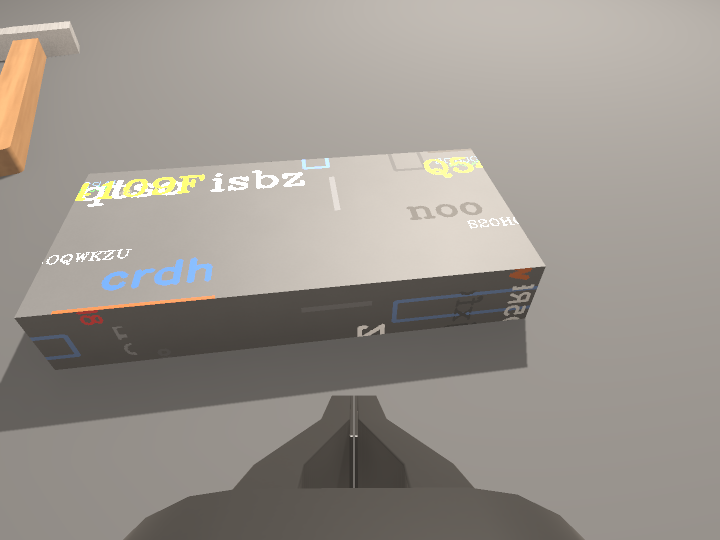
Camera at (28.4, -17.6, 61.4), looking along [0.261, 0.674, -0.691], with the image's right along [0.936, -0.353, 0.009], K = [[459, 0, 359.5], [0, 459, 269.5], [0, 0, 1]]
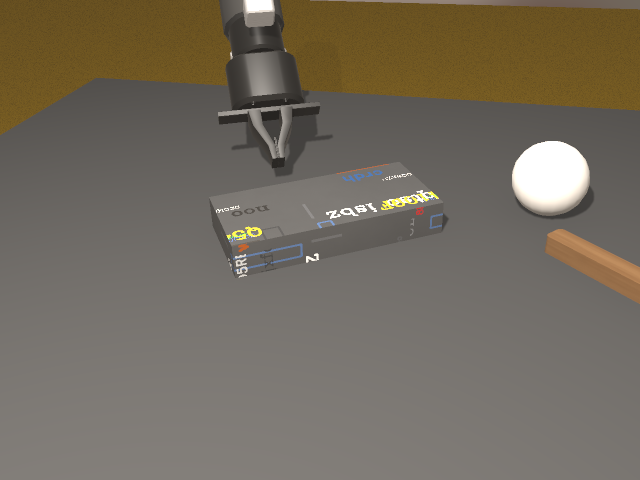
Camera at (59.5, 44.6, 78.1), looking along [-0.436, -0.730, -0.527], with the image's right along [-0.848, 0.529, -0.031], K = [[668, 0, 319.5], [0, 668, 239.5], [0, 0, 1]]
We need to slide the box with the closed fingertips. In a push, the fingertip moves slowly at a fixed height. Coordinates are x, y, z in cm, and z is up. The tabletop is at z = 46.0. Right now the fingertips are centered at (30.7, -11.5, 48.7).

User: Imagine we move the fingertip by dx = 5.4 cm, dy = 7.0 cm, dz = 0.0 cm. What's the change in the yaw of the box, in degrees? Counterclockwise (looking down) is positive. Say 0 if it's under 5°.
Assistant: 15

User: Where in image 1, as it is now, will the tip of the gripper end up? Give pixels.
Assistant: (416, 244)
